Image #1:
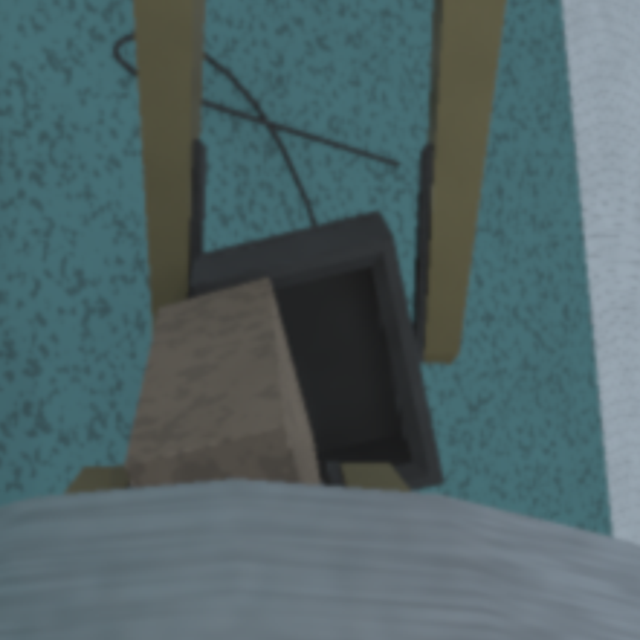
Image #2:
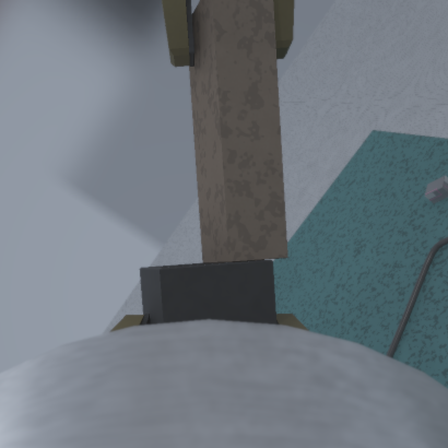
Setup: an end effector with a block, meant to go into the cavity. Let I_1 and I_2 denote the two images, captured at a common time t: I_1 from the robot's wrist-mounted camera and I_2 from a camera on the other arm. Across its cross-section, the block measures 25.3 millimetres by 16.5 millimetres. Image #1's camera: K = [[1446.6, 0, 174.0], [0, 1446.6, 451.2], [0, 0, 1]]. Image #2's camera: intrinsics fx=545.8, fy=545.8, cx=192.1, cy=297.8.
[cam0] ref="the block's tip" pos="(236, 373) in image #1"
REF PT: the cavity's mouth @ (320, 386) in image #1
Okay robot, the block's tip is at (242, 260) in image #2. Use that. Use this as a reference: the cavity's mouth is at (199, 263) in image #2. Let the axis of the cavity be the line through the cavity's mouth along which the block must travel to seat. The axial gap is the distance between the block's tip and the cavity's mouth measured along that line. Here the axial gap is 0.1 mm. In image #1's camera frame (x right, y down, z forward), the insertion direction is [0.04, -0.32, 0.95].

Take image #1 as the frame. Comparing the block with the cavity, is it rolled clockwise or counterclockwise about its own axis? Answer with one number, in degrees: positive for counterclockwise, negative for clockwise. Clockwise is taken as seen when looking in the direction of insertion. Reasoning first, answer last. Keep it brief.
Across its tip, its midline runs from (183, 388) to (291, 359)
Matched to the cavity, that would run from (182, 386) to (291, 360)
So it's rolled about 2° counterclockwise
Final answer: 2
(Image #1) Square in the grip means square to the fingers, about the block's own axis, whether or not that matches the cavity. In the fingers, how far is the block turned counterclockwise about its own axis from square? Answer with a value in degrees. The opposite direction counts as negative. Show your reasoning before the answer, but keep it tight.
Across its tip, its midline runs from (183, 388) to (291, 359)
Square in the fingers, that would run from (181, 374) to (293, 373)
So it's rolled about 15° counterclockwise
Final answer: 15
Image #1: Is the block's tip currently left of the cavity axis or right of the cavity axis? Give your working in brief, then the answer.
Tip at (236, 373), cavity at (320, 386)
Gap along the axis ≈ 0.1 mm
Pushed straight in, it lands at (236, 373)
Its miss has a component of 81.3 px left
Scale that way ≈ 6.8 px/mm
Offset = 81.3 / 6.8 = 12.0 mm
Final answer: left
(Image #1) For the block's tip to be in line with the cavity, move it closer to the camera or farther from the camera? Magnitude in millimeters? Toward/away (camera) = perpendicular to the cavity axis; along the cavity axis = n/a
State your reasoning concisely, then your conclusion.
Image #1: tip at (236, 373), cavity at (320, 386)
Image #2: tip at (242, 260), cavity at (199, 263)
Let g be the gap along the axis, d the offset away from image #1's camera, and s the offset to the right in image #1
s ≈ -12.0 mm
In image #1 it looks -4.3 mm out along the axis: 0.28 g + 0.95 d + 0.09 s = -4.3
In image #2 it looks 0.1 mm out along the axis: 1.0 g + 0.02 d = 0.1
Solving: g = 0.2 mm, d = -3.4 mm
Final answer: farther, 3.4 mm
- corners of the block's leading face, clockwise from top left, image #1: (159, 307), (268, 277), (312, 438), (206, 465)
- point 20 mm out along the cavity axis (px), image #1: (328, 428)
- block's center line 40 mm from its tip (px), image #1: (237, 462)
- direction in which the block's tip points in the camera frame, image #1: [0.04, -0.32, 0.95]
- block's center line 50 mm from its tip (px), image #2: (231, 80)
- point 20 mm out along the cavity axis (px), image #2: (194, 194)
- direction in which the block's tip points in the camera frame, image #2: [0.07, 0.99, 0.08]
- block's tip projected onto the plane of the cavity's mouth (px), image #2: (242, 261)
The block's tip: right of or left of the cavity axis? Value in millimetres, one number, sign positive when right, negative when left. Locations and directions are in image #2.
12.3
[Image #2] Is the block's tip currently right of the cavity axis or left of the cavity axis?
right
